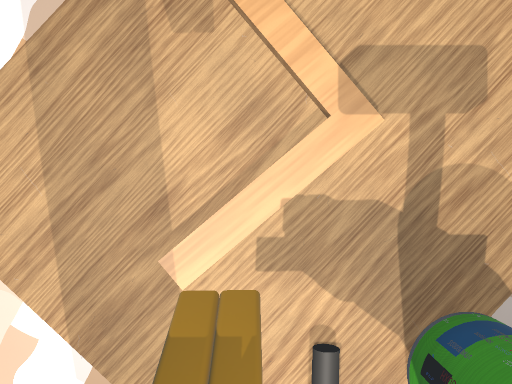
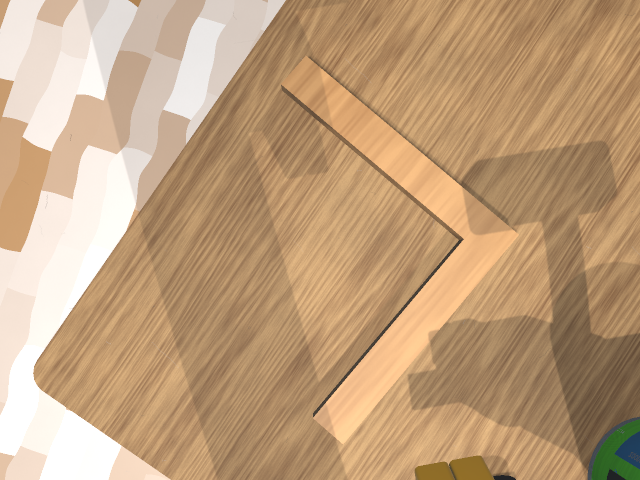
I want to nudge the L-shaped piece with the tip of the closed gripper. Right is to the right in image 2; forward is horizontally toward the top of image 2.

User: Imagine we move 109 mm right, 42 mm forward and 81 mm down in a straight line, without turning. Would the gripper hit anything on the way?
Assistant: No
